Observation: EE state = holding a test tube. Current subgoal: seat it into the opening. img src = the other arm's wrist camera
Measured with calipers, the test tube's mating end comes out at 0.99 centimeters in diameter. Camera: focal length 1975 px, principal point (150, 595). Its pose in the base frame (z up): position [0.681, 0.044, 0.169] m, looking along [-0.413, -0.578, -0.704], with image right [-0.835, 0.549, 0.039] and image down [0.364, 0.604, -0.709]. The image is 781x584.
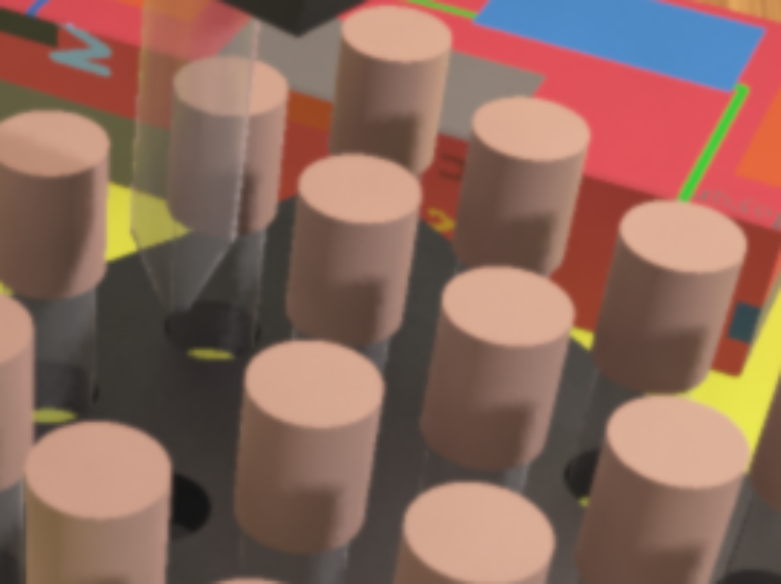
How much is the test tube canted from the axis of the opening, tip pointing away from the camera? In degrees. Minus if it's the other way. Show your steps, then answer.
Tip at (175, 305)
30 mm back along its center line: (200, 24)
If it were straight, that would be at (192, 19)
The difference has a component of 3.8 px nearer to the camera
At about 5.82 px/mm, that's 3.8 / 5.82 = 0.7 mm
Its top leans asin(0.7 / 30) = 1° that way, so its tip points further from the camera
Answer: 1
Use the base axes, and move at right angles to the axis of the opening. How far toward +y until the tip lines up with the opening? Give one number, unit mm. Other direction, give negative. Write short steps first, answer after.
Move to the right ≈ -0.6 mm, along [-0.81, 0.58, 0.00]
Move further from the camera ≈ -3.3 mm, along [-0.58, -0.81, 0.00]
y: -0.6 × 0.58 + -3.3 × -0.81 = 2.3 mm
Answer: 2.3
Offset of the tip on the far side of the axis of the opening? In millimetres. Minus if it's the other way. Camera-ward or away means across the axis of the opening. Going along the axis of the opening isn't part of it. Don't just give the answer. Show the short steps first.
Tip at (175, 305), opening at (158, 505)
Gap along the axis ≈ 23.0 mm
Pushed straight in, it lands at (165, 484)
Its miss has a component of 21.3 px further from the camera
Scale that way ≈ 6.43 px/mm
Offset = 21.3 / 6.43 = 3.3 mm
Answer: 3.3
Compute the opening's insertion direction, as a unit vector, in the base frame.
[0.00, 0.00, -1.00]
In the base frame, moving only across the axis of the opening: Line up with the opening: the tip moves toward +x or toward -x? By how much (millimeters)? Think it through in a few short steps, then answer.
Move to the right ≈ -0.6 mm, along [-0.81, 0.58, 0.00]
Move further from the camera ≈ -3.3 mm, along [-0.58, -0.81, 0.00]
x: -0.6 × -0.81 + -3.3 × -0.58 = 2.4 mm
Answer: +x, 2.4 mm
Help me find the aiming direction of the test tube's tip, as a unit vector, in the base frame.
[0.01, -0.03, -1.00]
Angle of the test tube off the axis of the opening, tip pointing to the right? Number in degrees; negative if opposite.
-1
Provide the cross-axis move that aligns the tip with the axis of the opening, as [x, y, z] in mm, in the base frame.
[2.4, 2.3, 0.0]
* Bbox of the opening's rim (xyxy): [105, 470, 211, 541]
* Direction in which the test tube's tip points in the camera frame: [-0.06, 0.69, 0.72]
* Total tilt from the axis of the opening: 2 degrees
